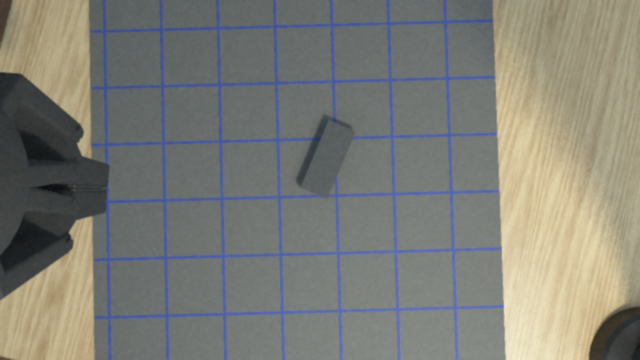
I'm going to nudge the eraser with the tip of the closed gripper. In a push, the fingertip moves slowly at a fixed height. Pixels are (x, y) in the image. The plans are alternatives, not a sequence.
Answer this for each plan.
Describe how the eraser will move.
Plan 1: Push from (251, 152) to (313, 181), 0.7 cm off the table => It slides, and turns counterclockwise by about 30° (seen from above).
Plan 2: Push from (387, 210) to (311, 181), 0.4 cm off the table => It slides, and turns clockwise by about 45° (seen from above).
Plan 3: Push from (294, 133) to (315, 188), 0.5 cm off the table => It slides, and turns counterclockwise by about 30° (seen from above).
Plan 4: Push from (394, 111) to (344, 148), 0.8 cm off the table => It slides, and turns counterclockwise by about 15° (seen from above).
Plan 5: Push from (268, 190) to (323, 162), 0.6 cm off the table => It slides, and turns counterclockwise by about 20° (seen from above).
